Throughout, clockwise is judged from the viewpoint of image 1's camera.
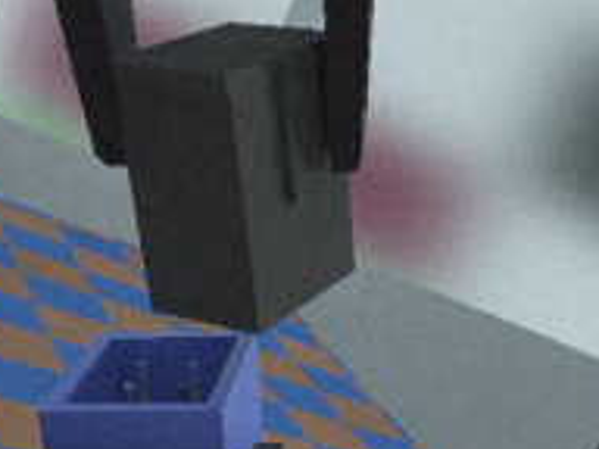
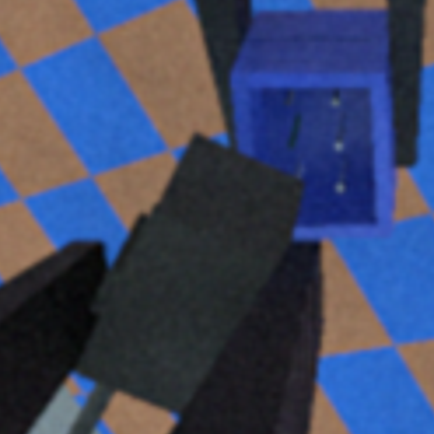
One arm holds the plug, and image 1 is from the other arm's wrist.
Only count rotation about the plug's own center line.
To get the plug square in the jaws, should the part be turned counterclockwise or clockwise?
Counterclockwise
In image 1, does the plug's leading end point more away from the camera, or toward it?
Away
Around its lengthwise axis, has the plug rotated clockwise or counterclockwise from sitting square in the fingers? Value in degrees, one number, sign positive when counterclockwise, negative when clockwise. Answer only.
-28
